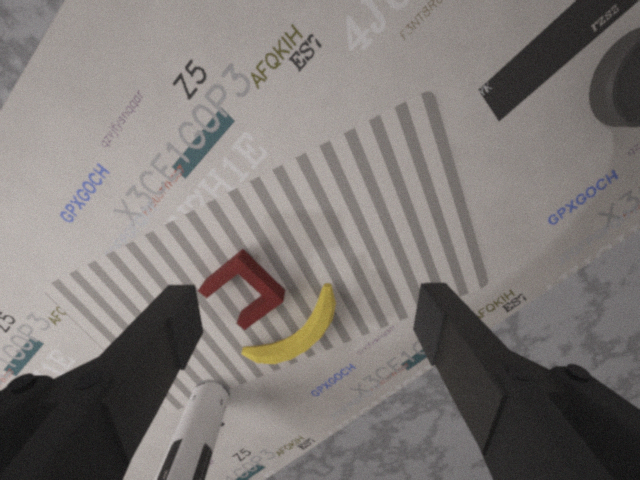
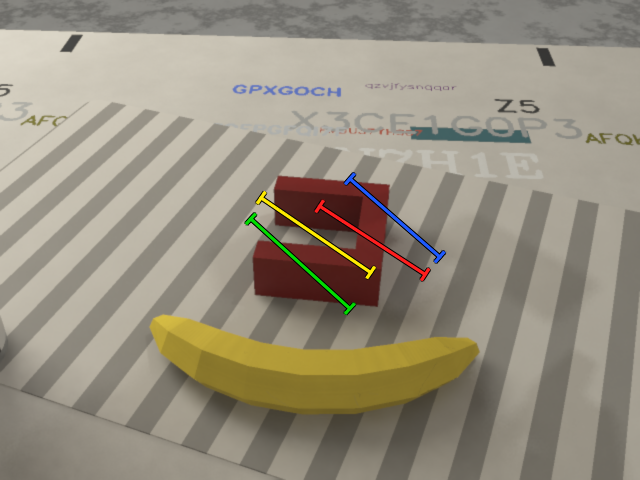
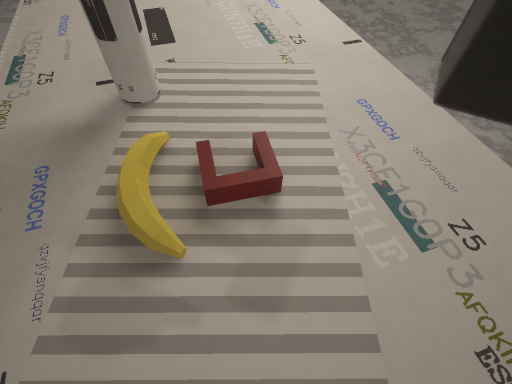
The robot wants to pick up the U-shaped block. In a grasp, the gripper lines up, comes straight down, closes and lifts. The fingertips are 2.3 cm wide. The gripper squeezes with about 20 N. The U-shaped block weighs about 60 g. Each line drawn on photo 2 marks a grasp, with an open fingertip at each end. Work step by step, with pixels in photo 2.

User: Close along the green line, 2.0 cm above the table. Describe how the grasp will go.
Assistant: Open fingertips: [250, 218] and [349, 308]
Way in: clear.
The fingers overlap it by 0.6 cm from their tips.
Width at the pads: 4.0 cm
Once gripped, the pads press on it head-on.
Weight: about 60 g
Center of mass: [337, 238], 3.5 cm horizontally from the middle of where it's gripped
The pads can hold that.
Answer: It's held firmly, and lifts cleanly.
